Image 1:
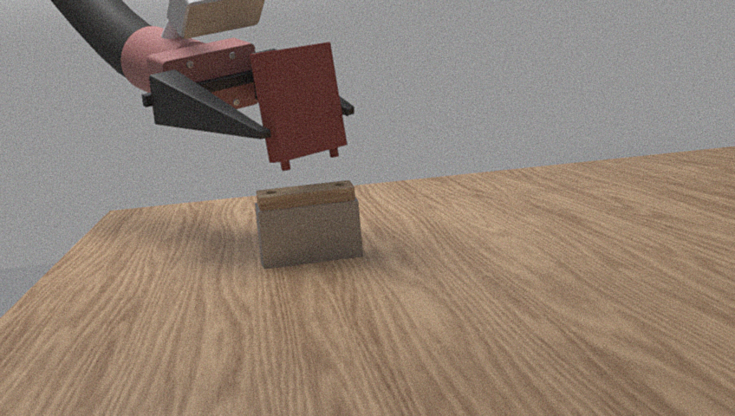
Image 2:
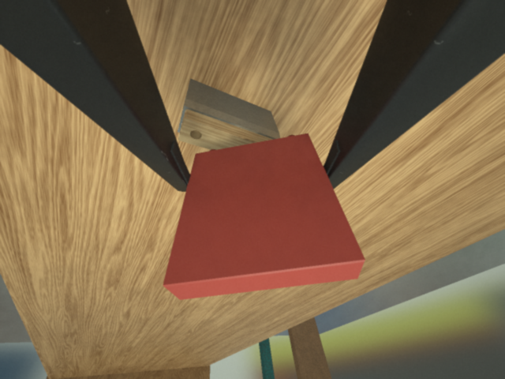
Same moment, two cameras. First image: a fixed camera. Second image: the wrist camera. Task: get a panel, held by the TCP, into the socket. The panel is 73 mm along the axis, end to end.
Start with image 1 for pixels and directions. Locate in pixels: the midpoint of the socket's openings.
x=305, y=188
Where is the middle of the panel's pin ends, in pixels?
x=311, y=163
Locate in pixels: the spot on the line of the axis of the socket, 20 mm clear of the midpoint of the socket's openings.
x=302, y=157
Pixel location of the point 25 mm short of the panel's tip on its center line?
x=304, y=124
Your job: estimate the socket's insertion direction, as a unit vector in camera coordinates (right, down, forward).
[0.05, 0.95, 0.31]
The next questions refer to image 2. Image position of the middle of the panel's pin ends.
x=251, y=146
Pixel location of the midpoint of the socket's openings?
x=230, y=145
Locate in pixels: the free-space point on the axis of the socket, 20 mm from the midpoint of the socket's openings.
x=230, y=170
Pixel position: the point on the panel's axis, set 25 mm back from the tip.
x=254, y=176
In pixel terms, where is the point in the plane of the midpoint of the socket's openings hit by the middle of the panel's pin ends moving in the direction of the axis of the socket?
x=251, y=131
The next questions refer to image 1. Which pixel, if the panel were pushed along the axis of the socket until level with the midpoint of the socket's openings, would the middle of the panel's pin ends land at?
x=312, y=181
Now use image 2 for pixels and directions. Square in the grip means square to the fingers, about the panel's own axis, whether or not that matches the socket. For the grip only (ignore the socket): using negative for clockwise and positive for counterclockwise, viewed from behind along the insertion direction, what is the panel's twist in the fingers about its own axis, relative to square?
10°
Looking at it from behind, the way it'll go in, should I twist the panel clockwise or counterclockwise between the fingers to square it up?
clockwise
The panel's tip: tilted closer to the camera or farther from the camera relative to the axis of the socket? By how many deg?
10° farther
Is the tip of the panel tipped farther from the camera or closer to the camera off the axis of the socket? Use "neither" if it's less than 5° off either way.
farther
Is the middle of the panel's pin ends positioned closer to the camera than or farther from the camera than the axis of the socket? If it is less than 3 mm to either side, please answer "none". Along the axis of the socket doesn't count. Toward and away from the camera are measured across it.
closer
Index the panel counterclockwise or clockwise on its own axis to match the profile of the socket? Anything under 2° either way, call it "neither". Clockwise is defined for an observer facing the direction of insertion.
clockwise
